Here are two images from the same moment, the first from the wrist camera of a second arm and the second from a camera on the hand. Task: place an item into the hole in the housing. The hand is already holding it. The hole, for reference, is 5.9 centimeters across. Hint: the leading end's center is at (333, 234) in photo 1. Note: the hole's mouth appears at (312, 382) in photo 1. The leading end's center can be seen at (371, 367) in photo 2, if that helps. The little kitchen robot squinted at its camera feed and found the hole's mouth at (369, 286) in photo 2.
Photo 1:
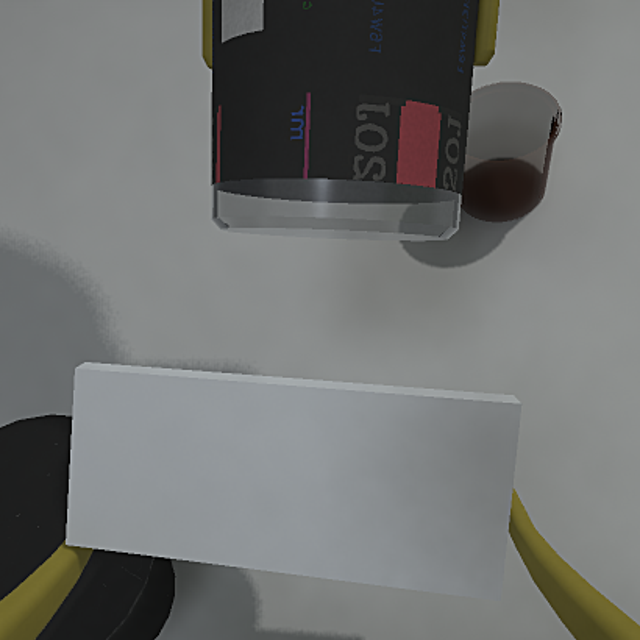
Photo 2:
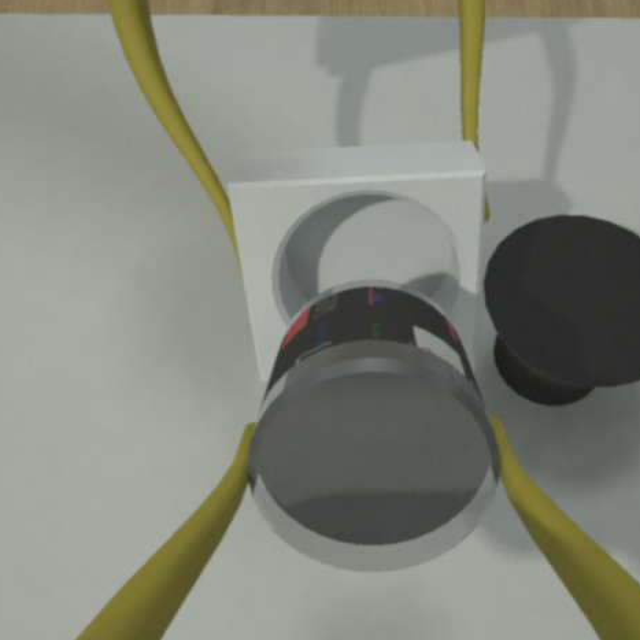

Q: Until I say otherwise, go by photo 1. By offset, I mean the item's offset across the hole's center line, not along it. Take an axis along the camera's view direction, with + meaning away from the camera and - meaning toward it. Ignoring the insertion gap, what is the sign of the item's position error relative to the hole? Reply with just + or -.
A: +
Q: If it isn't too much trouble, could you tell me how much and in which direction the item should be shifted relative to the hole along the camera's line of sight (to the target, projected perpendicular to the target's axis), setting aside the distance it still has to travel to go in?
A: 9.2 mm toward the camera
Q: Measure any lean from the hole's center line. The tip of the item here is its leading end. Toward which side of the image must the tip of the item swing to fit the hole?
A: Left
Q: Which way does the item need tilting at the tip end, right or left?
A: Left
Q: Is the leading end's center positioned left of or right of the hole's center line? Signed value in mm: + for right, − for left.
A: 2.1
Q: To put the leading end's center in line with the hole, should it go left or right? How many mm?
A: Left, 2.1 mm
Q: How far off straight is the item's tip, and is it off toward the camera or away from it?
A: 10°, away from the camera
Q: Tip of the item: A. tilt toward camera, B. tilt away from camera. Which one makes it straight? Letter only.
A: A
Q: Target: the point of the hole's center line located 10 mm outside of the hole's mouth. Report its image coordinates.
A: (316, 335)
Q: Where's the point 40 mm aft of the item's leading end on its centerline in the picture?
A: (343, 33)
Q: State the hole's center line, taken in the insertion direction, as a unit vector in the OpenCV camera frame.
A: [-0.08, 0.99, 0.09]
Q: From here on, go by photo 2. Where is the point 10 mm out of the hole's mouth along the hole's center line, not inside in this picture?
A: (369, 301)
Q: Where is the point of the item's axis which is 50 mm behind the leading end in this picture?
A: (373, 458)
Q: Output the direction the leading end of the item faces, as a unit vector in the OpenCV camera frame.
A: [0.00, -0.43, 0.90]
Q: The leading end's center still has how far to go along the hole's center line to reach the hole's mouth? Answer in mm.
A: 32.9 mm
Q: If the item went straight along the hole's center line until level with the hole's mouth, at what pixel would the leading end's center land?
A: (369, 312)
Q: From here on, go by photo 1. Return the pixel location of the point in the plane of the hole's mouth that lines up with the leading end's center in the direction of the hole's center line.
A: (321, 384)
